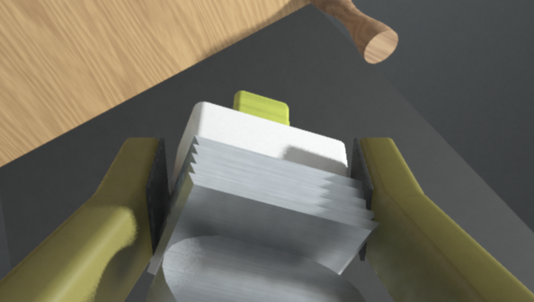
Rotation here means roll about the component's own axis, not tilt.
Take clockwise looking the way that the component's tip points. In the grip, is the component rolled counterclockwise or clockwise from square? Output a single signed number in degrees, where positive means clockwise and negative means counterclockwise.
+20

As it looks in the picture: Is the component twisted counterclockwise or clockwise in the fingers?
clockwise

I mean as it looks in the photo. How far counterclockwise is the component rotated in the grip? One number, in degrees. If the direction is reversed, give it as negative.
-20

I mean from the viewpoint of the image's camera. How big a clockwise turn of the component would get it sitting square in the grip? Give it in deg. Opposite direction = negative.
-20
